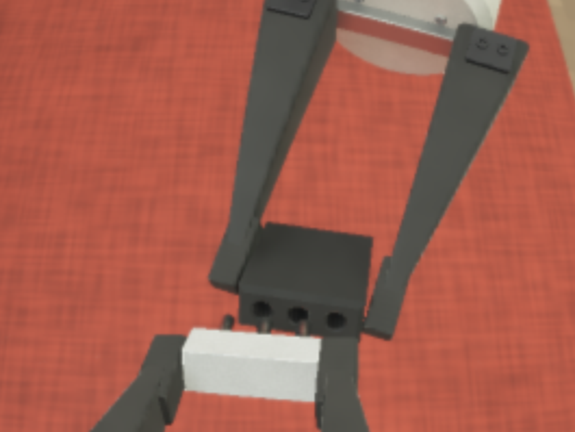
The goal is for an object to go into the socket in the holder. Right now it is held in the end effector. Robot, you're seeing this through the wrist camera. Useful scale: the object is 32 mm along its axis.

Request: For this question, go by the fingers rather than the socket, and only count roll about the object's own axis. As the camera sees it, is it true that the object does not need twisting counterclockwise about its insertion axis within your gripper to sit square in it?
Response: No
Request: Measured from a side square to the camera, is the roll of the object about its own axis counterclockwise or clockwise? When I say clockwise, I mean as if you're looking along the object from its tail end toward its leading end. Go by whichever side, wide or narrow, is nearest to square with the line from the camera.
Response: Counterclockwise
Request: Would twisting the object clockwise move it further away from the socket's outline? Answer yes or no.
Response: No
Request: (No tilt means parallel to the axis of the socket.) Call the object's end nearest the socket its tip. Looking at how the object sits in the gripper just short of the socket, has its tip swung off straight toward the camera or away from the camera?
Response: Its tip has swung 8° away from the camera.
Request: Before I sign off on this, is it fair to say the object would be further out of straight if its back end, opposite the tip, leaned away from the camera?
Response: No
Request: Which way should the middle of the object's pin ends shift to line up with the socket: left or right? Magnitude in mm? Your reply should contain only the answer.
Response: Right, 9.2 mm
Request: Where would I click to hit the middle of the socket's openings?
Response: (298, 316)
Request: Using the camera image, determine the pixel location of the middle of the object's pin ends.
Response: (265, 323)
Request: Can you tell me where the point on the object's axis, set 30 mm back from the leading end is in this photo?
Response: (250, 373)
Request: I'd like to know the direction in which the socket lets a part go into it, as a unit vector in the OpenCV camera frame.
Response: [0.07, -0.48, 0.87]
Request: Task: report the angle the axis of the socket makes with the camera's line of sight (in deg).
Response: 35°
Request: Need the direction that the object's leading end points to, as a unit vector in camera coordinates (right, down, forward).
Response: [0.02, -0.36, 0.93]
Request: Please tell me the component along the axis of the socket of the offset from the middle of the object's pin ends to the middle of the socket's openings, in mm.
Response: 7.4 mm
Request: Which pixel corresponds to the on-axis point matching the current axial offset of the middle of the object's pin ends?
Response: (294, 329)
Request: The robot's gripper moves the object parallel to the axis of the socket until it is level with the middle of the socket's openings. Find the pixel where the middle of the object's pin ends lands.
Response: (270, 310)
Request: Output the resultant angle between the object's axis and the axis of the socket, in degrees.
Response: 8°
